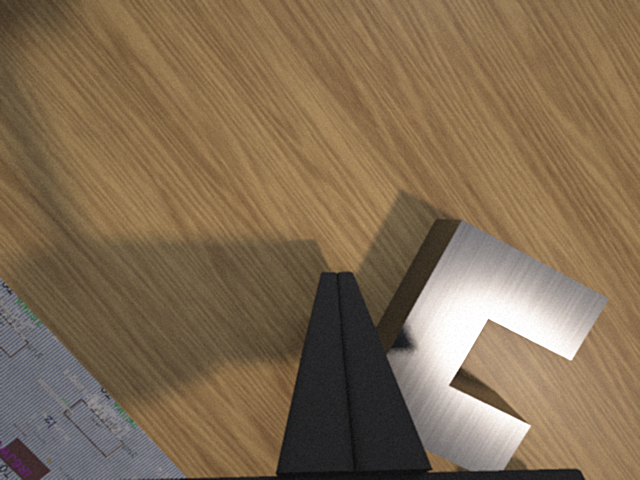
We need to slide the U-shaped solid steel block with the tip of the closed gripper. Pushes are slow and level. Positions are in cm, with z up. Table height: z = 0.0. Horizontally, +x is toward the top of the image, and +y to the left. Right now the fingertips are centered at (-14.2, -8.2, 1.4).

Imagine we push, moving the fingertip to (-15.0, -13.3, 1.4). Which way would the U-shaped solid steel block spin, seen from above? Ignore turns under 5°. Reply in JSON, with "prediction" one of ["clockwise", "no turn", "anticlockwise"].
{"prediction": "clockwise"}

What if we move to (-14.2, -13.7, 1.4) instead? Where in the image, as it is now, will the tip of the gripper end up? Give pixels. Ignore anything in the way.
(460, 279)

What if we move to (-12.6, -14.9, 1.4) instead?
(488, 242)

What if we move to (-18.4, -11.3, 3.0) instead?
(415, 394)
